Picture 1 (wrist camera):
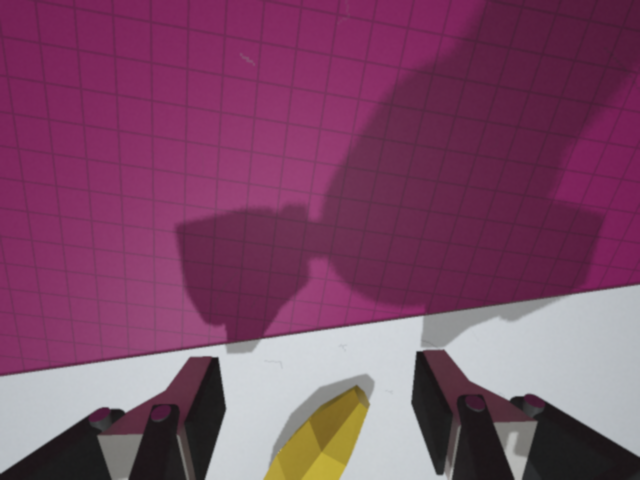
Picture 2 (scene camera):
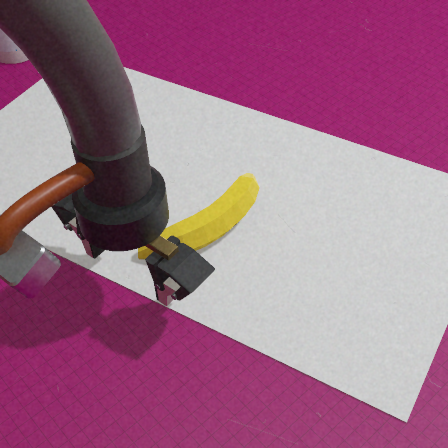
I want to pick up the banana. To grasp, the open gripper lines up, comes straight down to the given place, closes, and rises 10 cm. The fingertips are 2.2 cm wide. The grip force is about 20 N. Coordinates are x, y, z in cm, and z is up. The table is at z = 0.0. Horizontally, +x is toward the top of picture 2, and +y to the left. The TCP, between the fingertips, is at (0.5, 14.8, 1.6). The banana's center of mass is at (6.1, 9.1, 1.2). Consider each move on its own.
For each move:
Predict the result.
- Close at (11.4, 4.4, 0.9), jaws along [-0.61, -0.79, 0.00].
It slips out of the fingers as they lift.
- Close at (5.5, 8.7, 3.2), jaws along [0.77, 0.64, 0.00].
The fingers miss it, and close on air.
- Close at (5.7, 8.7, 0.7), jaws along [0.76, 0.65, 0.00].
It's held firmly, and lifts cleanly.
